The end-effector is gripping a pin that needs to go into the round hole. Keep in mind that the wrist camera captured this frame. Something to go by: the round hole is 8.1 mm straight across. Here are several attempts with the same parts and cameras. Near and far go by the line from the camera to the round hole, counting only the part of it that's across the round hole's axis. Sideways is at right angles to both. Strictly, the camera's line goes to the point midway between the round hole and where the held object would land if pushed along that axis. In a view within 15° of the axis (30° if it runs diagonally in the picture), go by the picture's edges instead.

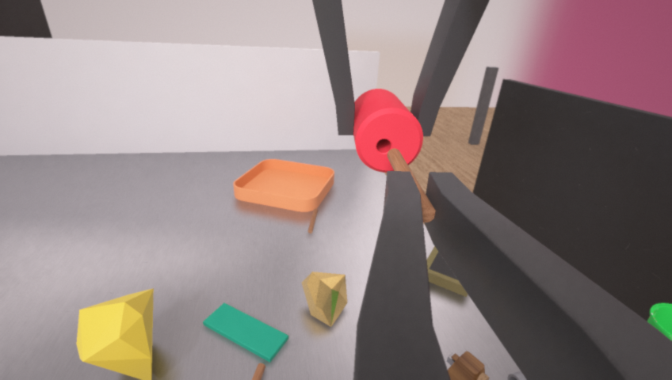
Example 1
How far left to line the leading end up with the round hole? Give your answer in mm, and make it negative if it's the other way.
+2.9

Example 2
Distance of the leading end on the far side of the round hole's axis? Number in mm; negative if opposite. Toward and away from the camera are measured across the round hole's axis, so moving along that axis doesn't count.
+3.4

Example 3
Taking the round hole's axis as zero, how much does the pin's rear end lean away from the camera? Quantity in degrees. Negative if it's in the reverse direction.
+1

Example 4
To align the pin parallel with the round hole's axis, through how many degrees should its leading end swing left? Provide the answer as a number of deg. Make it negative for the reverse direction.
-1
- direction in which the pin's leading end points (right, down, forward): [-0.04, -0.46, 0.88]

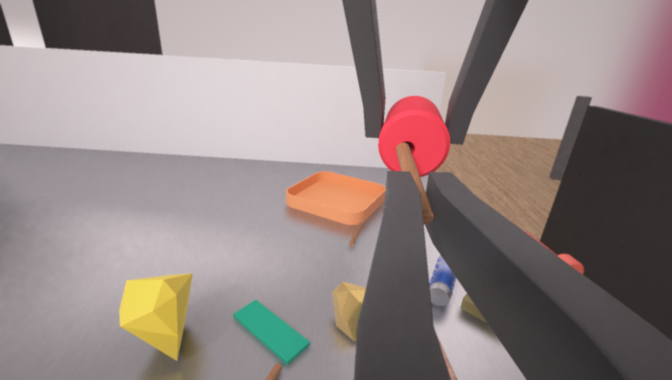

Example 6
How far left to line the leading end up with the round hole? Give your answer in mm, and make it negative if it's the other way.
-2.3

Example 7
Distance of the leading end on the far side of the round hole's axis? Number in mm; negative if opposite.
-0.9

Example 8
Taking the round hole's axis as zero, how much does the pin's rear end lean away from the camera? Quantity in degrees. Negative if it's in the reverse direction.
+9

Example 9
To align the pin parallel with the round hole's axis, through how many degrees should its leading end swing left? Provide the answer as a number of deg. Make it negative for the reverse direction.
-9
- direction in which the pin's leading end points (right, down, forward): [0.04, -0.53, 0.85]

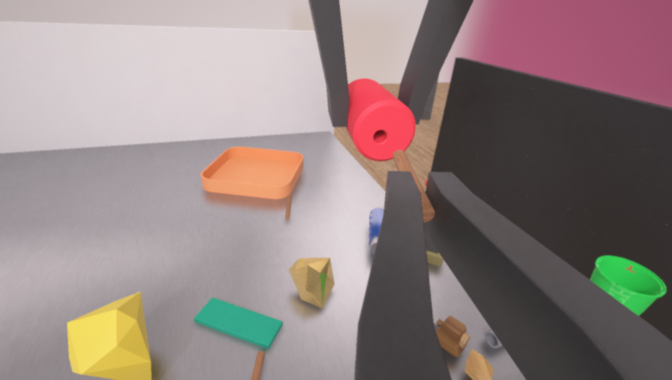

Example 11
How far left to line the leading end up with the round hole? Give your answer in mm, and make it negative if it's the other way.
+4.7

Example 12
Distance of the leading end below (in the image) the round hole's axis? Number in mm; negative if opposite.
+3.1

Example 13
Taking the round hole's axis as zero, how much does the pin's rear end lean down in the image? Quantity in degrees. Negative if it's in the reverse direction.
-4

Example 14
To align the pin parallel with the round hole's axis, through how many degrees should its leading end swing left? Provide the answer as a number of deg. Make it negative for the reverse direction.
+10
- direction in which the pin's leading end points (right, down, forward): [0.01, -0.45, 0.89]

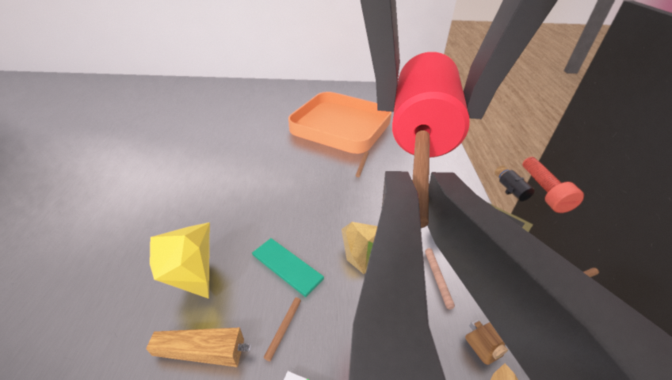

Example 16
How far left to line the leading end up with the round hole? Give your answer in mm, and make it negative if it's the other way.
-0.1

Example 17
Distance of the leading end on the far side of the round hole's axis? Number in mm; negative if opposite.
+2.3

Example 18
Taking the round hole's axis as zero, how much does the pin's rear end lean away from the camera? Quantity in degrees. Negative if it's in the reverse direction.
+1

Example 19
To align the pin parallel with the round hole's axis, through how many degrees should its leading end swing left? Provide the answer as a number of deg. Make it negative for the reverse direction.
+2
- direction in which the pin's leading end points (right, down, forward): [0.22, -0.65, 0.73]

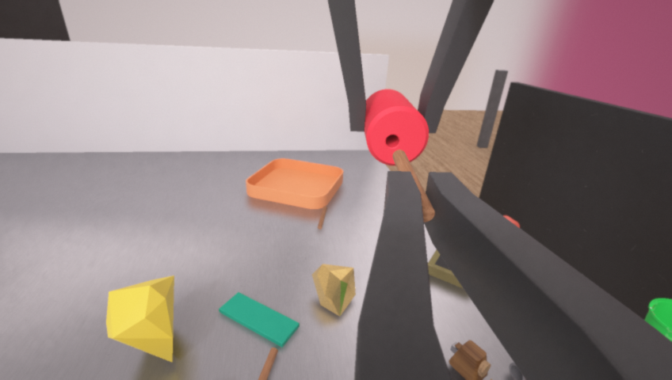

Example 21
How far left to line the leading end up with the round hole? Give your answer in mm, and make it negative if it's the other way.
0.0

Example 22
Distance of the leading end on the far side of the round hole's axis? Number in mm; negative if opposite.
0.0

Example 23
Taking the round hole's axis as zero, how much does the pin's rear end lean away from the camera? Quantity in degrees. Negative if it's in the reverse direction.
0

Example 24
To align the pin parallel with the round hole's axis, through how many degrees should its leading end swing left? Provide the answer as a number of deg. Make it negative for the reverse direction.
0
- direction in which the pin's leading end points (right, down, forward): [0.01, -0.45, 0.89]

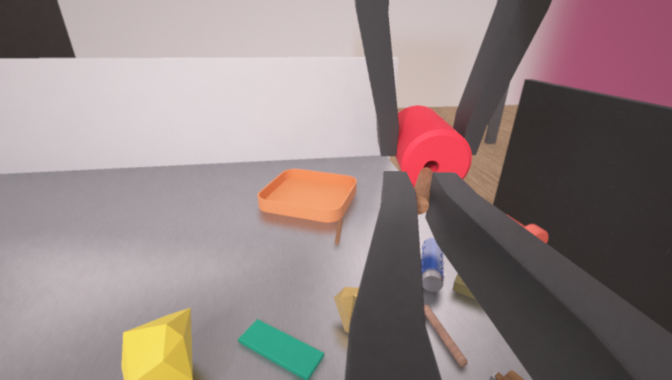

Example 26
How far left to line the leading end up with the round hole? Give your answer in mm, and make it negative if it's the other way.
-3.9

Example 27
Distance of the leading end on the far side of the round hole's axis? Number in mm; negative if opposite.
+0.7

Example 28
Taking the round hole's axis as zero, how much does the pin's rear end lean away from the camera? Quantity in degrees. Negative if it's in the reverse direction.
-19

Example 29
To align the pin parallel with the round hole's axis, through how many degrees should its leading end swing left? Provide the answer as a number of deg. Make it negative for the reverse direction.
+7
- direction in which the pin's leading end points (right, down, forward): [0.30, -0.24, 0.92]

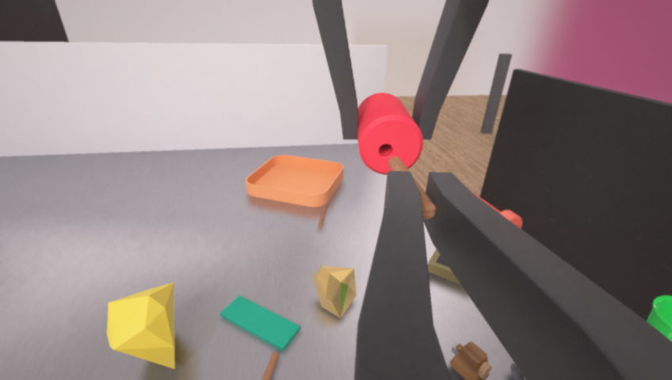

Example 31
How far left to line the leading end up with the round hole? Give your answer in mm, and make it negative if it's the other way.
+2.6

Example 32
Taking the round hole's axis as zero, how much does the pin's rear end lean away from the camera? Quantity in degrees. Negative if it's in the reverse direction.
-6

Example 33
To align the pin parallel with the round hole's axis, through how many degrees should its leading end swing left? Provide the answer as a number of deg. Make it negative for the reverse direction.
-4
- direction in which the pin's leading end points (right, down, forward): [-0.02, -0.37, 0.93]

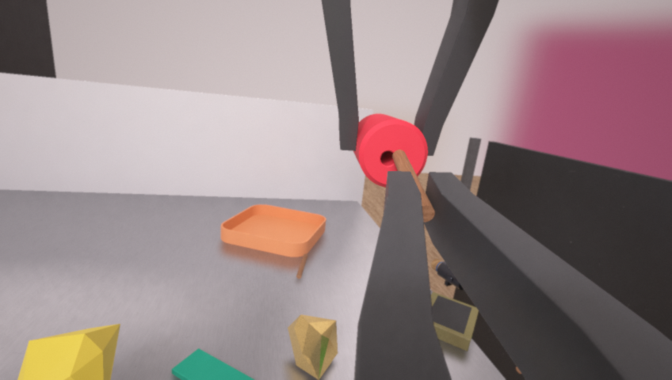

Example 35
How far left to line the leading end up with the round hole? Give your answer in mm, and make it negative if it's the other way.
+5.6

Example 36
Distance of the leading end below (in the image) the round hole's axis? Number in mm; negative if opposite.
-1.6

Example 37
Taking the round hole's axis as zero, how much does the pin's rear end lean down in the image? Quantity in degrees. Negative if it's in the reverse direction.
+10

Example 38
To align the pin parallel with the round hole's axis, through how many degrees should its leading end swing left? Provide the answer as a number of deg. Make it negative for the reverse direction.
+2
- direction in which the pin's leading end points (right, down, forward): [0.01, -0.45, 0.89]
